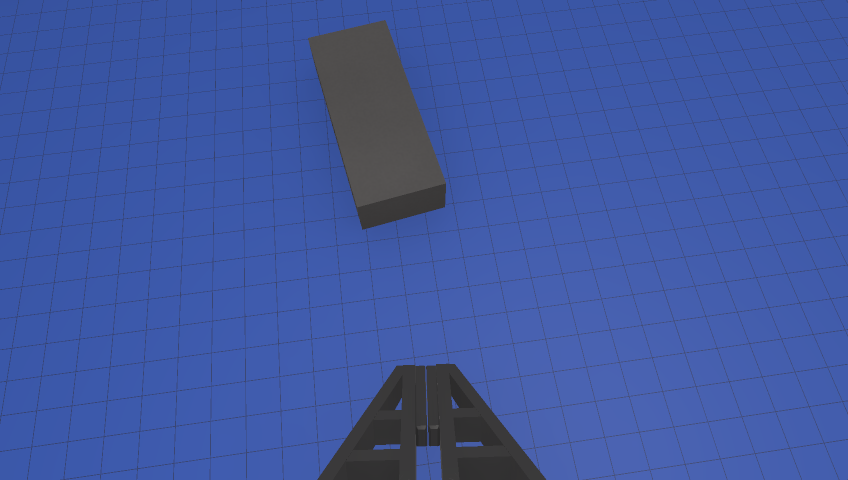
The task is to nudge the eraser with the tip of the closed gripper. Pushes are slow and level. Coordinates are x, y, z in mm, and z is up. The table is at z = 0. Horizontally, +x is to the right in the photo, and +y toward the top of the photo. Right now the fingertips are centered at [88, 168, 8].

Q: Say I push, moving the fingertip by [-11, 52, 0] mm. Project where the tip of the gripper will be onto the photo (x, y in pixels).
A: [385, 178]

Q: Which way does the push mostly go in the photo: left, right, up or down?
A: up

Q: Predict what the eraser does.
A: It slides along with almost no turn.
